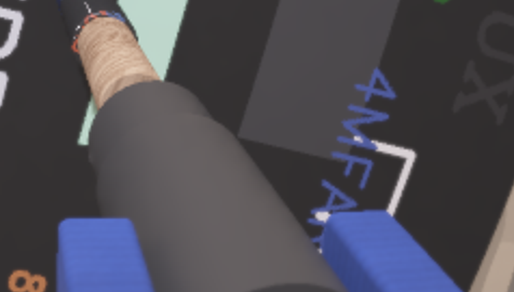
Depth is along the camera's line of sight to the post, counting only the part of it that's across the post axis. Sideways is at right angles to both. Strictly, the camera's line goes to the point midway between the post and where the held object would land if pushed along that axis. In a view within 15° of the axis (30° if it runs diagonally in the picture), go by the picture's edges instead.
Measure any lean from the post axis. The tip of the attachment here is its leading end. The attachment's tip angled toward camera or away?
toward
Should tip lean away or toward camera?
away
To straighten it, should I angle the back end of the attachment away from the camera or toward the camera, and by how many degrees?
Toward the camera, 4 degrees
